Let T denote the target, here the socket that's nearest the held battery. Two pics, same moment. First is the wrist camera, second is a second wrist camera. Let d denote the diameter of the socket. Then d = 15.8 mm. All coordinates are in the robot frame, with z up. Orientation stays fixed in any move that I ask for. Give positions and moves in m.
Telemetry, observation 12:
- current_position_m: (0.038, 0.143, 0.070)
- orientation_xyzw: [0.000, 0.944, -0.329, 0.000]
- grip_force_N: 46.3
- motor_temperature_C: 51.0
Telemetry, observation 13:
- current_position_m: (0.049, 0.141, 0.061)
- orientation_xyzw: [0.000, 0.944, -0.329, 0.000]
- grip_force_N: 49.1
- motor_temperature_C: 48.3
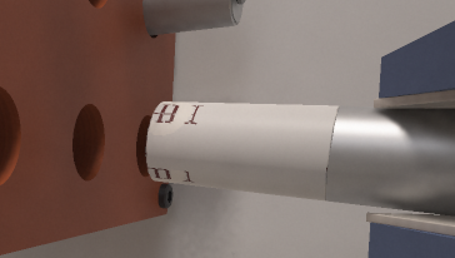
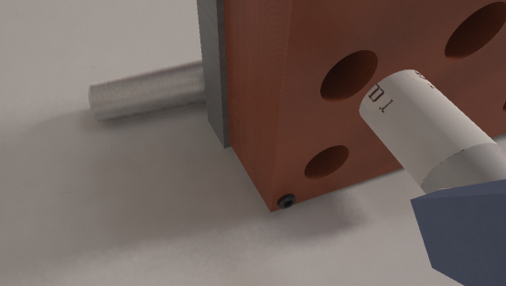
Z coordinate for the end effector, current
0.061 m

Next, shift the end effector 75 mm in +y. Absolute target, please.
(0.049, 0.216, 0.061)
